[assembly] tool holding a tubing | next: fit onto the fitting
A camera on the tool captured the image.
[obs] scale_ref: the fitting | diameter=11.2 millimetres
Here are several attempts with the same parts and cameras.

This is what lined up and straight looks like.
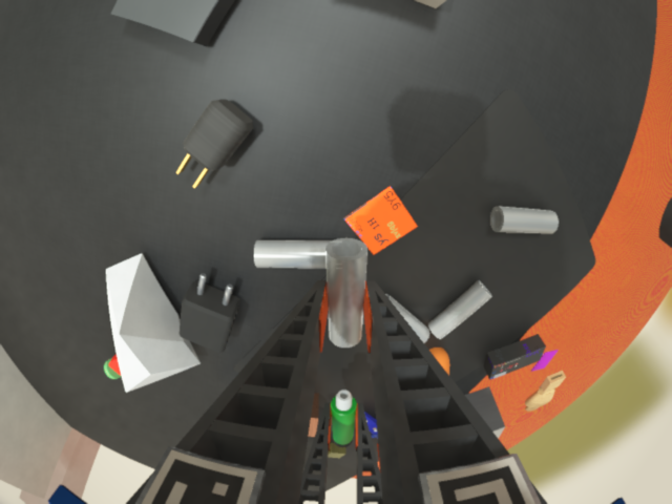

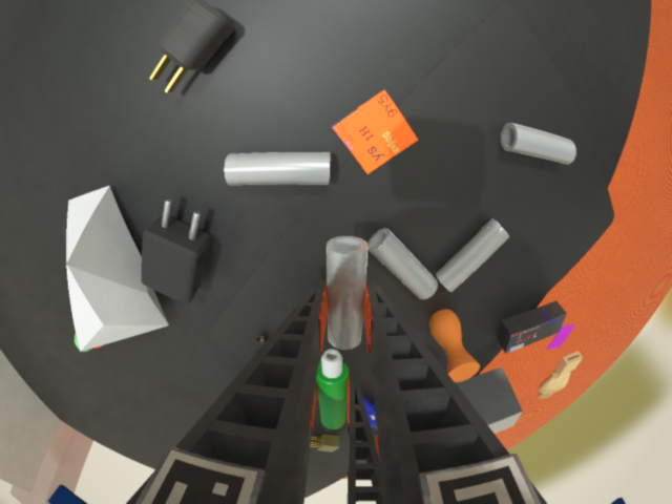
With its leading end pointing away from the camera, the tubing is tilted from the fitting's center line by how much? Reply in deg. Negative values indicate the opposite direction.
-5
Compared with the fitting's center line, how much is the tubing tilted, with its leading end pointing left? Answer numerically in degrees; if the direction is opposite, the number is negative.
0
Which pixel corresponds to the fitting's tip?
(331, 355)
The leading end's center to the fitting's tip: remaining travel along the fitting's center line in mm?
12.7 mm

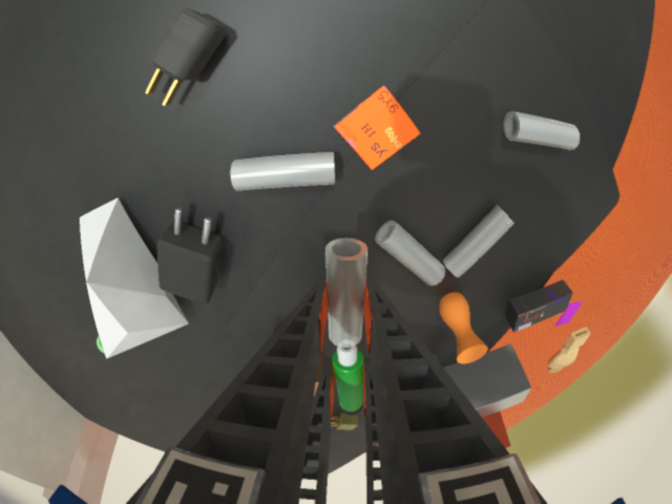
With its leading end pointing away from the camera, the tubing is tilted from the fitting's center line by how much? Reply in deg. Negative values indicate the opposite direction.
-5
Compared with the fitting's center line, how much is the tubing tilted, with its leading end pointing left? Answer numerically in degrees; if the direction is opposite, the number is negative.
4
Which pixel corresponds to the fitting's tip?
(346, 345)
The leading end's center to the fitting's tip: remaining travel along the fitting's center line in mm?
16.7 mm

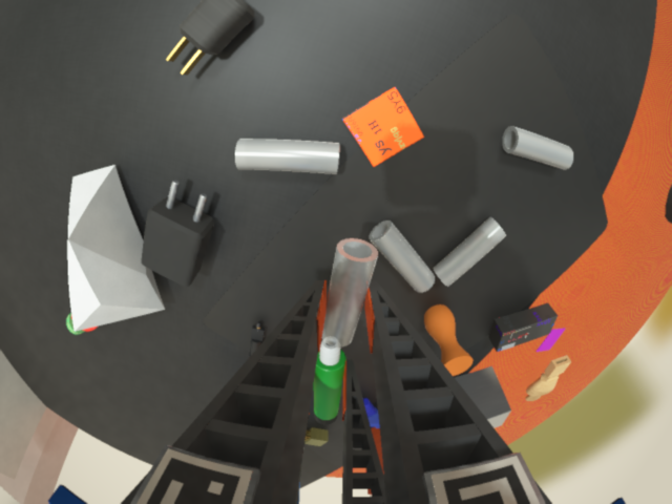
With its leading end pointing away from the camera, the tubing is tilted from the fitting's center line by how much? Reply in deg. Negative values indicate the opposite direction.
0
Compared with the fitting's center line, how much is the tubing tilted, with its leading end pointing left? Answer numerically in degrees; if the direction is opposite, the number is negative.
6
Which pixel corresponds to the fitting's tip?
(330, 342)
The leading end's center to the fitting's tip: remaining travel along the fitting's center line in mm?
9.2 mm

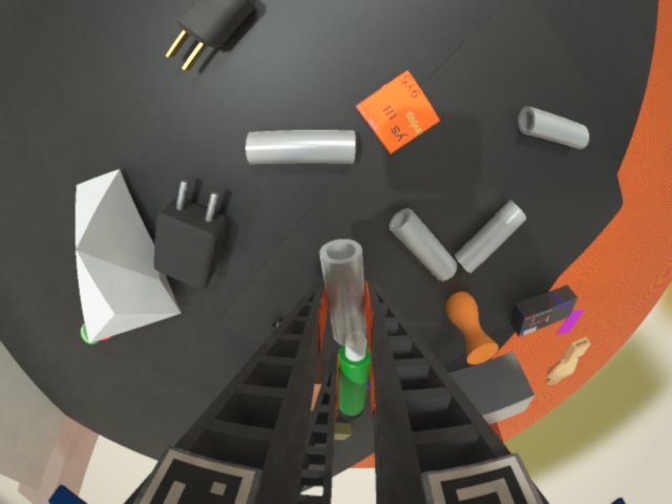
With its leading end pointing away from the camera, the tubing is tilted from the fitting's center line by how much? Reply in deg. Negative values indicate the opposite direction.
1
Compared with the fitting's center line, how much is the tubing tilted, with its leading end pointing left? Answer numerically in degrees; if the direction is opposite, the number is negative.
-5
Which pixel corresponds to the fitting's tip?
(356, 337)
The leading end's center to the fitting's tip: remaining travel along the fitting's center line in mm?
3.4 mm
